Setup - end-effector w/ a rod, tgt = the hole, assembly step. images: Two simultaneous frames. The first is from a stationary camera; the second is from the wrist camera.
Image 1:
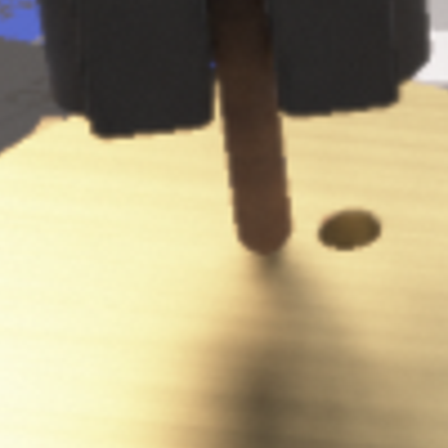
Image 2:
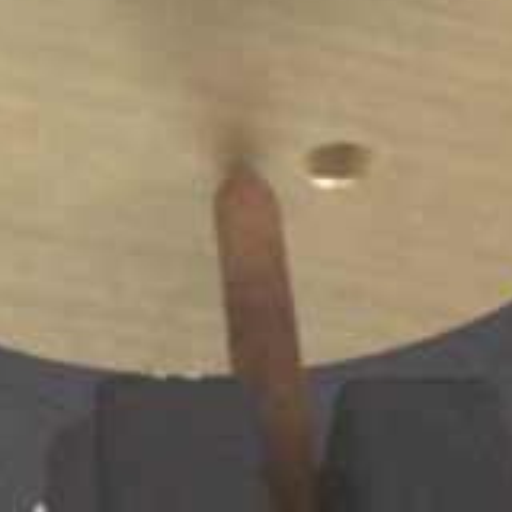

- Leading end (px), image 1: (266, 248)
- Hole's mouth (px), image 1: (349, 229)
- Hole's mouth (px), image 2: (338, 164)
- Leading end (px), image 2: (242, 176)
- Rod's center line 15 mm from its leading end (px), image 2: (269, 385)
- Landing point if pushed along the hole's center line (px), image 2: (241, 174)
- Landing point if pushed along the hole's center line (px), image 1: (266, 249)
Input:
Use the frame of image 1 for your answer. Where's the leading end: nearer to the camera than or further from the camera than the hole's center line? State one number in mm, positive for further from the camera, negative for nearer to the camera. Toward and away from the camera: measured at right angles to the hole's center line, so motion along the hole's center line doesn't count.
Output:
-1.4
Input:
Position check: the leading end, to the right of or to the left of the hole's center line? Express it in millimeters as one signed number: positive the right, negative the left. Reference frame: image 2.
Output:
-7.4
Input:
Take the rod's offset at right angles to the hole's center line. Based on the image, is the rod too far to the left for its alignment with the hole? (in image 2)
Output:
Yes
